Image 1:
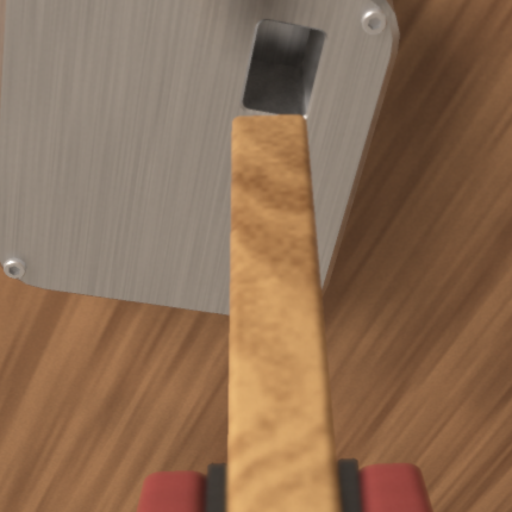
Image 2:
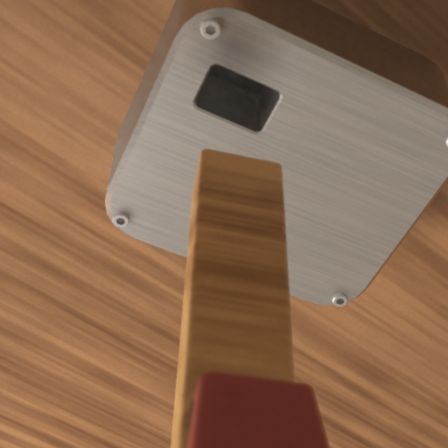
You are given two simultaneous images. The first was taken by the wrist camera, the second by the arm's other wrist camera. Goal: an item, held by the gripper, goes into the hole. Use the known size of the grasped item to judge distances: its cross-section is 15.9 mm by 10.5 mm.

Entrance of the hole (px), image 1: (283, 71)
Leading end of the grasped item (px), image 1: (270, 164)
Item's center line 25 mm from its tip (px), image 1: (274, 267)
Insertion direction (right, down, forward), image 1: [-0.06, -0.66, 0.75]
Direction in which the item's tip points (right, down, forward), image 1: [-0.06, -0.64, 0.76]
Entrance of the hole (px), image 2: (237, 100)
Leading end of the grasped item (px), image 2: (237, 179)
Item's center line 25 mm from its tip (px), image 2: (235, 258)
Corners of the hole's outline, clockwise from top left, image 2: (213, 63), (282, 94), (260, 134), (192, 106)
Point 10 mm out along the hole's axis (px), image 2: (237, 123)
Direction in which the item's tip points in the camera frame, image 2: [-0.02, -0.66, 0.75]
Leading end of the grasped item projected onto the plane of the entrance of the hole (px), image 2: (235, 110)
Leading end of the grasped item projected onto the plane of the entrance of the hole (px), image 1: (267, 73)
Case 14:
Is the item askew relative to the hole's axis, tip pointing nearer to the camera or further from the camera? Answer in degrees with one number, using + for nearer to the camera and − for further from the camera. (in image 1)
-1
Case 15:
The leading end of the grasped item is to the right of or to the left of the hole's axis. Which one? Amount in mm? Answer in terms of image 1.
2.5 mm left
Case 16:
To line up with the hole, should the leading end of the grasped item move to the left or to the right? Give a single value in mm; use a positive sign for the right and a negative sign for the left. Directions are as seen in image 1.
2.5
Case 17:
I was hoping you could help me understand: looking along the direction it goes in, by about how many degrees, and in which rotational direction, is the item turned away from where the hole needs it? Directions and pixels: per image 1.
13° counterclockwise
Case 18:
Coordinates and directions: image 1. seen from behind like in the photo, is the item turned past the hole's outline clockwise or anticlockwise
anticlockwise
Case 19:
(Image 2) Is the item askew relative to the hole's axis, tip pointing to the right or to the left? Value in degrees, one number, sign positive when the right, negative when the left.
1
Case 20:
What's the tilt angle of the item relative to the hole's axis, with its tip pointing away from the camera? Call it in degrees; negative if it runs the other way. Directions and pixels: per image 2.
0
